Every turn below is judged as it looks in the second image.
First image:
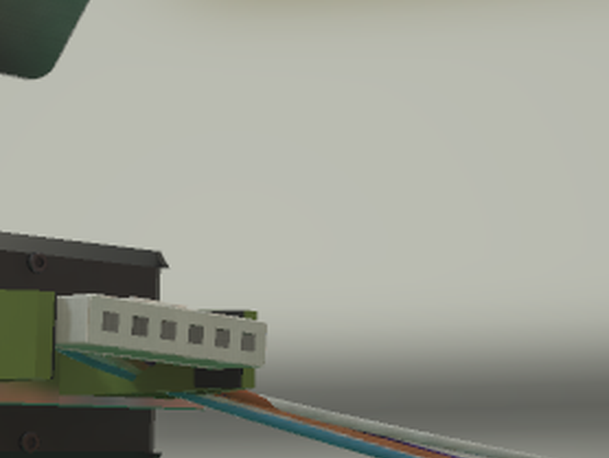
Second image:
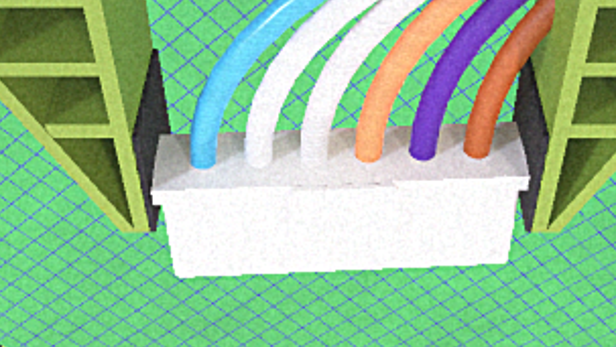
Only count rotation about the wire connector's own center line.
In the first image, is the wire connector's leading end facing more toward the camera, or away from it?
Toward

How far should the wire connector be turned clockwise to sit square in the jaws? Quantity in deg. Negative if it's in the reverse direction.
3

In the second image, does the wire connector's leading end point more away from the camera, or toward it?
Away

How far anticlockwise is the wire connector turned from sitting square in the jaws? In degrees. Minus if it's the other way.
3
